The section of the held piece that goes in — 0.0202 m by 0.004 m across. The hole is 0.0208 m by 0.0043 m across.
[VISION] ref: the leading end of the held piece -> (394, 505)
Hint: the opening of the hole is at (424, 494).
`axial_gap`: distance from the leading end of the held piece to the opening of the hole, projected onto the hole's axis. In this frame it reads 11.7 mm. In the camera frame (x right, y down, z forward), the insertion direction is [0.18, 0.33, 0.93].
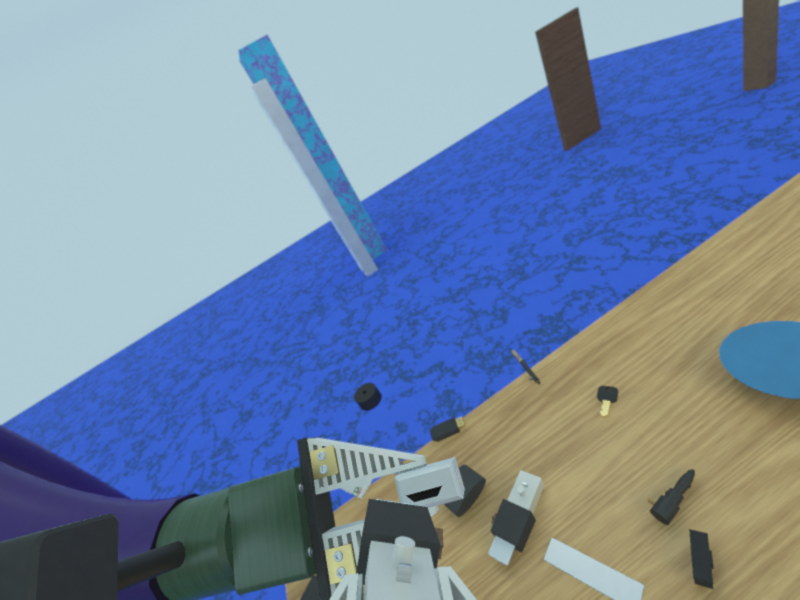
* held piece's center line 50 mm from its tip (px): (397, 563)
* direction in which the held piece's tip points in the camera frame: [-0.04, 0.12, 0.99]
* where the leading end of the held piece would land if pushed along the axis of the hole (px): (398, 501)
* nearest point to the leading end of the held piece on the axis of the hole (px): (422, 498)
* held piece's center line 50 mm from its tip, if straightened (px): (369, 528)

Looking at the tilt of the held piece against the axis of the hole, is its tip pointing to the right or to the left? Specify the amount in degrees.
left, 12°

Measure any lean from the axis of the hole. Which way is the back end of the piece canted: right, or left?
It's canted right.

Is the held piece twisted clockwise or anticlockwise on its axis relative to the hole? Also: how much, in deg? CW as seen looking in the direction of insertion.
clockwise, 24°

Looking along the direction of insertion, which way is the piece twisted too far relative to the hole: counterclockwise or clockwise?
clockwise

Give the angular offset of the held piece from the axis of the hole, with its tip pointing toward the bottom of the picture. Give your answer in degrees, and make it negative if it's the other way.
-13

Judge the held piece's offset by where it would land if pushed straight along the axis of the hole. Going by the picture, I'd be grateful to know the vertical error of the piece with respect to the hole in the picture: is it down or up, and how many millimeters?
Down, 4 mm
